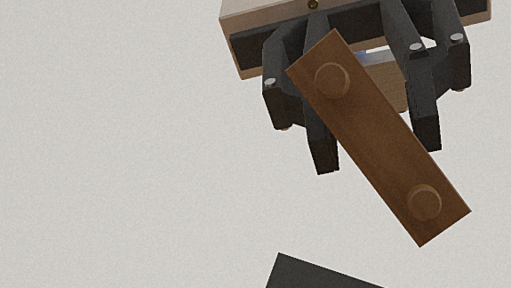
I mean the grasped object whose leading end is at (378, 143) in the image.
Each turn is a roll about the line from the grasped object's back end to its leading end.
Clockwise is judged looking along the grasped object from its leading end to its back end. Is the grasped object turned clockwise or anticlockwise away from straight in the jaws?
anticlockwise

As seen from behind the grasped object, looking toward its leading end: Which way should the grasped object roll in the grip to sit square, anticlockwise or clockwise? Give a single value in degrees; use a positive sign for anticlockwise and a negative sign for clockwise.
26

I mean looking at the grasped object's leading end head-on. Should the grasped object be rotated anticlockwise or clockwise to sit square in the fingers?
clockwise

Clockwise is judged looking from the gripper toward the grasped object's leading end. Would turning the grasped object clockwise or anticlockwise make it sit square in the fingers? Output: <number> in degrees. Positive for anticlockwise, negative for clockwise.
26
